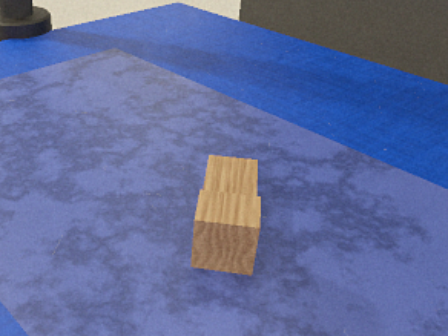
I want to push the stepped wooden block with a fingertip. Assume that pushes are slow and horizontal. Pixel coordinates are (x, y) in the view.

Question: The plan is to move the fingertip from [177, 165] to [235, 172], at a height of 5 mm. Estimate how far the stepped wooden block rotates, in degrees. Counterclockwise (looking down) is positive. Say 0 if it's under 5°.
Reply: -17
